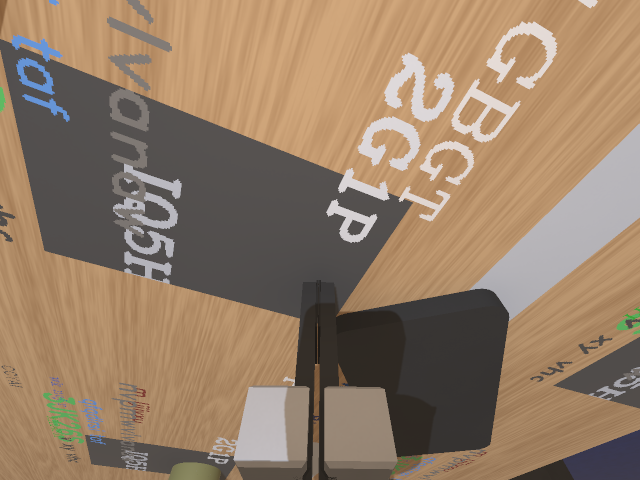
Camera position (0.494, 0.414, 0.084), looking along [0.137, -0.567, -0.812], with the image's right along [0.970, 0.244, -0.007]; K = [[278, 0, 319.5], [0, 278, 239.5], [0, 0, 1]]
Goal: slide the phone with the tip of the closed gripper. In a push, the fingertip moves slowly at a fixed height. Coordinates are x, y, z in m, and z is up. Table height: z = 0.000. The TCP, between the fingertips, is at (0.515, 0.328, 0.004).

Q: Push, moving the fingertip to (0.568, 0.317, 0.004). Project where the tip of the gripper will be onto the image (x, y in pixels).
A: (424, 335)

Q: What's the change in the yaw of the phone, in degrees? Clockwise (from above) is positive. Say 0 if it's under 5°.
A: 14
